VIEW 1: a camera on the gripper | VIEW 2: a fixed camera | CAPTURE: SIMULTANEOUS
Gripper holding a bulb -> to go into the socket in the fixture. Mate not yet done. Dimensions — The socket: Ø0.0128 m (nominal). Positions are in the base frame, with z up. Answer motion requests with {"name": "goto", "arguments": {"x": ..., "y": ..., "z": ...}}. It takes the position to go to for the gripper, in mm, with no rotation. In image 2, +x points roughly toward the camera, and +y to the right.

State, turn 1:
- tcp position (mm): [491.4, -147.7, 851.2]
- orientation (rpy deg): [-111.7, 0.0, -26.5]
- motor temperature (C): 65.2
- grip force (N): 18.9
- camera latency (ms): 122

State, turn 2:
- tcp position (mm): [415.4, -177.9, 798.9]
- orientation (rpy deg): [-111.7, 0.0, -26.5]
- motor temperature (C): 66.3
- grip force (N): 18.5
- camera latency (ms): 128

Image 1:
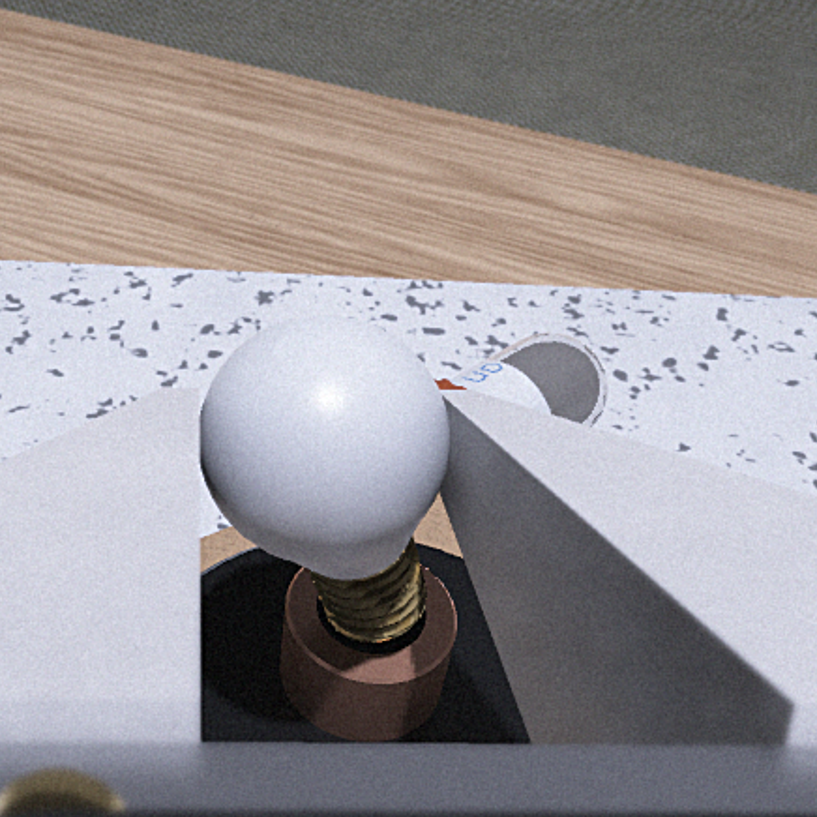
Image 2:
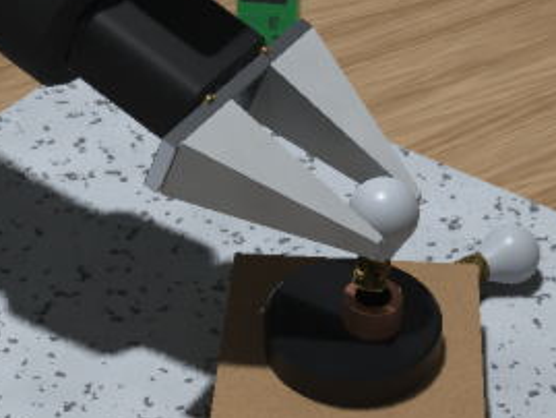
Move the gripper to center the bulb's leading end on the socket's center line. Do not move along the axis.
{"name": "goto", "arguments": {"x": 416.4, "y": -176.2, "z": 798.9}}
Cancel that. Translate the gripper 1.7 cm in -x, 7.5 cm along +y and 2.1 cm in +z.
{"name": "goto", "arguments": {"x": 398.4, "y": -102.9, "z": 819.9}}
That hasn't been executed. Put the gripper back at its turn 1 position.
{"name": "goto", "arguments": {"x": 491.4, "y": -147.7, "z": 851.2}}
